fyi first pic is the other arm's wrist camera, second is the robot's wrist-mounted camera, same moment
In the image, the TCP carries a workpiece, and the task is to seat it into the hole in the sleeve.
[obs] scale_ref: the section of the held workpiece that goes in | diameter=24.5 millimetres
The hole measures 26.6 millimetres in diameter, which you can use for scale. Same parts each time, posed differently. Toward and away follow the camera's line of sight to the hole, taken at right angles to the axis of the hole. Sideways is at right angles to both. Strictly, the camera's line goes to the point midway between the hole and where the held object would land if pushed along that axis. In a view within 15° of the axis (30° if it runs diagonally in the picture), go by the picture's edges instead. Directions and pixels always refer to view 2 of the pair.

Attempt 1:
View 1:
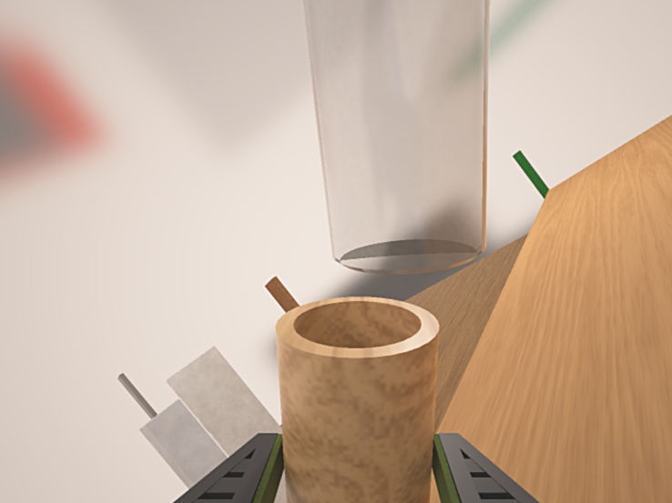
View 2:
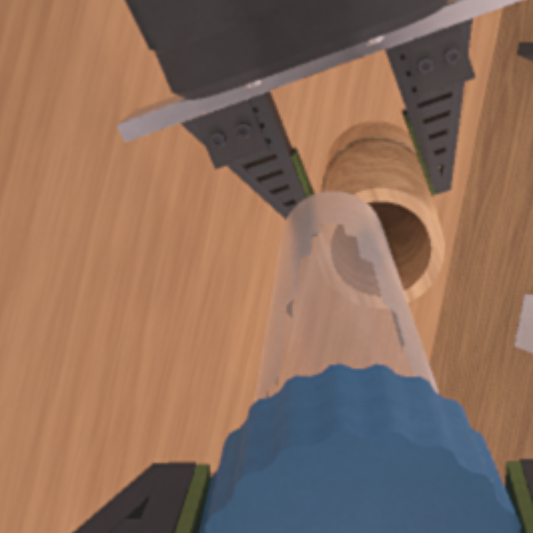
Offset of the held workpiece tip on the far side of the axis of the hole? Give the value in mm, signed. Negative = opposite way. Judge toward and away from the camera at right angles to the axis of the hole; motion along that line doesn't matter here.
-9

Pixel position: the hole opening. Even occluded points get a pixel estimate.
(380, 249)

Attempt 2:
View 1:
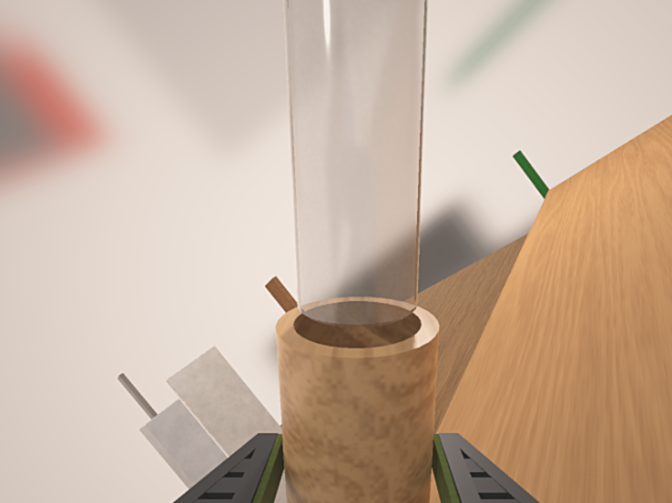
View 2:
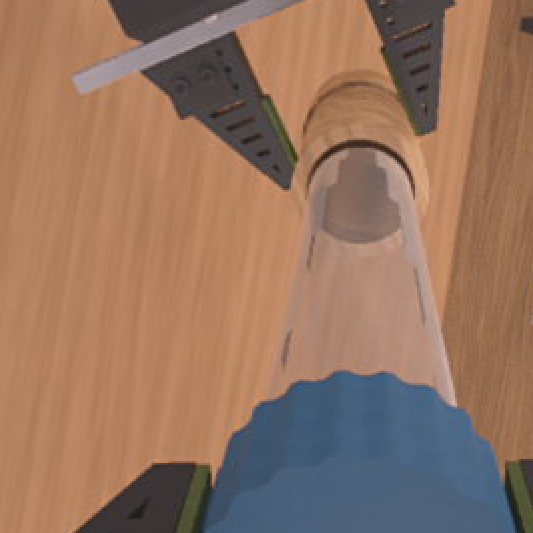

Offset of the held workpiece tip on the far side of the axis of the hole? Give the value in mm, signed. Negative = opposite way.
0

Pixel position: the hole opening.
(359, 192)

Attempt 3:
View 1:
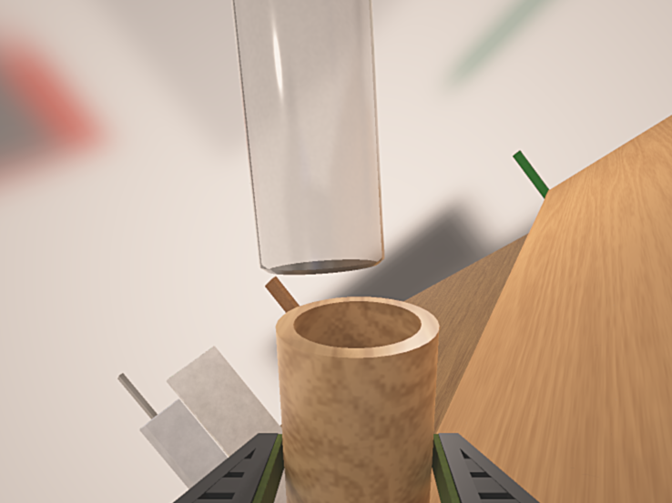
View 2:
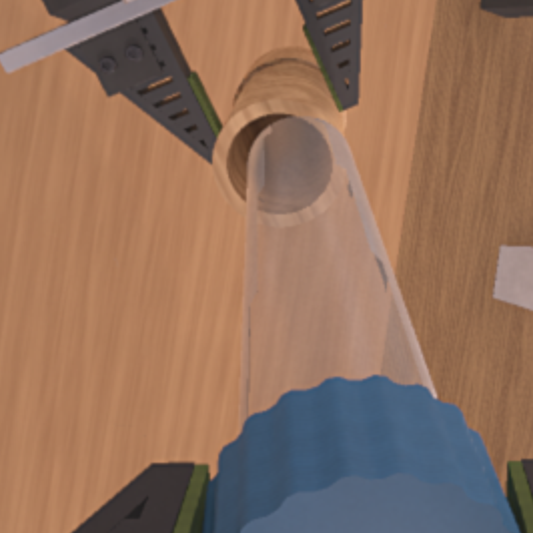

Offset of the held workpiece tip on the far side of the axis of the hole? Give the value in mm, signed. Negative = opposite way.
-5

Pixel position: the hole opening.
(279, 164)

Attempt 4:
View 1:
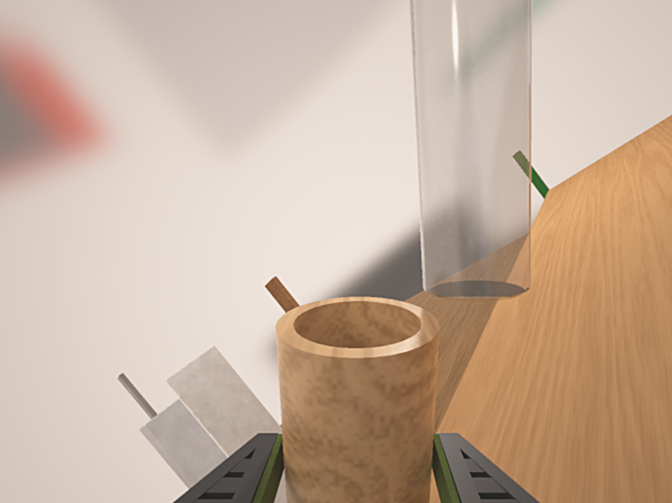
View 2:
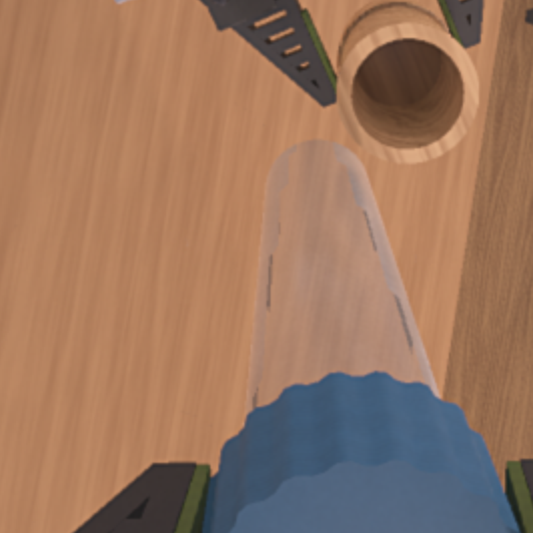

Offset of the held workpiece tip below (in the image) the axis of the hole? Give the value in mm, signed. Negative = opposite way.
22

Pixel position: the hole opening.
(407, 94)

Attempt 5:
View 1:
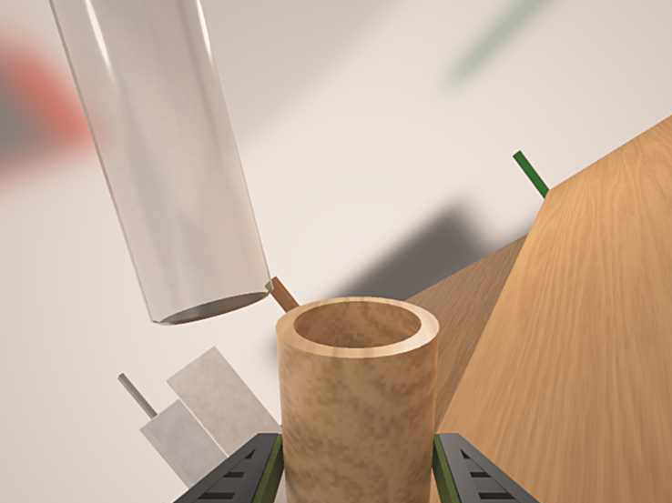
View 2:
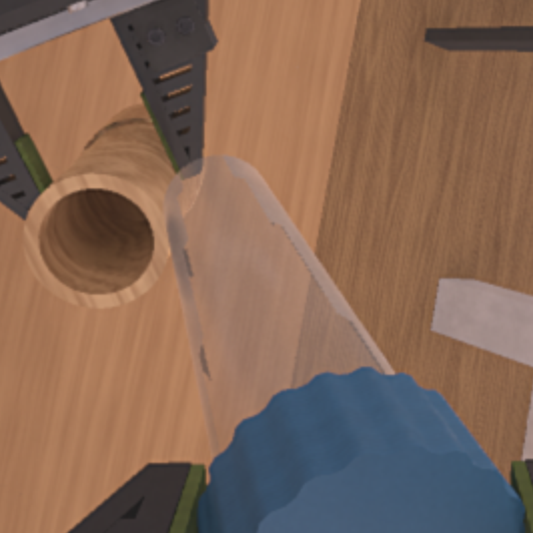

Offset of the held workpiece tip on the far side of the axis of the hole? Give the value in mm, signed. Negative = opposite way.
-21

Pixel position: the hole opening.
(96, 242)
